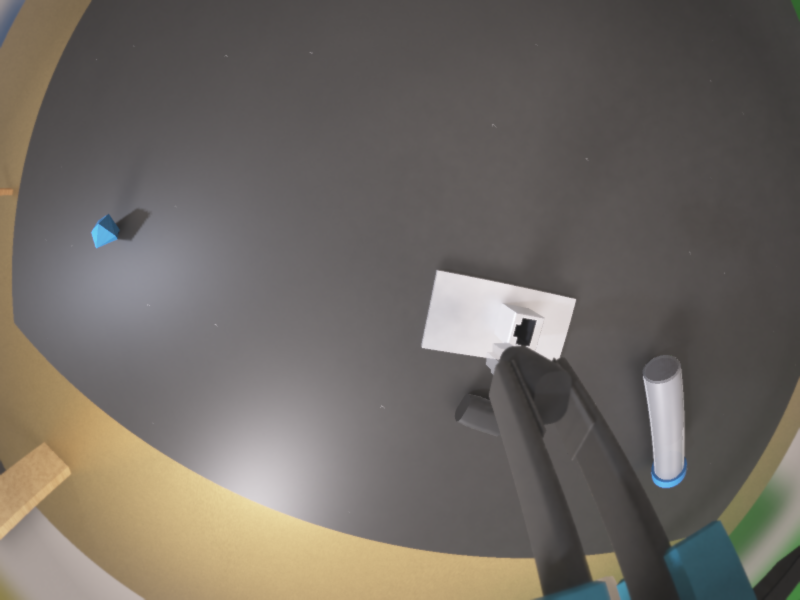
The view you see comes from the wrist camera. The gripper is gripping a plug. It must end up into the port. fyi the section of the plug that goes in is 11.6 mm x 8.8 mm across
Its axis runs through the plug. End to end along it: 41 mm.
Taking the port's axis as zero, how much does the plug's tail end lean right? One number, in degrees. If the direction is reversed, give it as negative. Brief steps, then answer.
Tip at [499, 357]
30 mm back along its center line: [534, 384]
If it were straight, that would be at [527, 393]
The difference has a component of 5.2 px right
At about 3.0 px/mm, that's 5.2 / 3.0 = 1.7 mm
Its tail end leans asin(1.7 / 30) = 3° that way, so its tip points left
Answer: 3
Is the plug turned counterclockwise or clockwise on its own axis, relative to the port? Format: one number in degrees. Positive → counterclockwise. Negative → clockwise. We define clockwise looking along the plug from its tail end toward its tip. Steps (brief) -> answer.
Across its tip, its midline runs from [498, 371] to [500, 342]
Matched to the port, that would run from [496, 371] to [503, 342]
So it's rolled about 10° counterclockwise
Answer: 10
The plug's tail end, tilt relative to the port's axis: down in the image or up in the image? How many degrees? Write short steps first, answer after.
Tip at [499, 357]
30 mm back along its center line: [534, 384]
If it were straight, that would be at [527, 393]
The difference has a component of 8.5 px up in the image
At about 2.99 px/mm, that's 8.5 / 2.99 = 2.8 mm
Its tail end leans asin(2.8 / 30) = 5° that way, so its tip points down in the image
Answer: 5° up
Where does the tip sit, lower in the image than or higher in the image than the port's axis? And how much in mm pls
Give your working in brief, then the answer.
Tip at [499, 357], port at [526, 332]
Gap along the axis ≈ 16.3 mm
Pushed straight in, it lands at [488, 343]
Its miss has a component of 10.3 px down in the image
Scale that way ≈ 2.19 px/mm
Offset = 10.3 / 2.19 = 4.7 mm
Answer: 4.7 mm lower
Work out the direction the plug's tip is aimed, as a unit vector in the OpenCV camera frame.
[-0.06, -0.10, 0.99]
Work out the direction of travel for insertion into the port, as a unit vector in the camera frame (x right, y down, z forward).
[0.00, -0.20, 0.98]
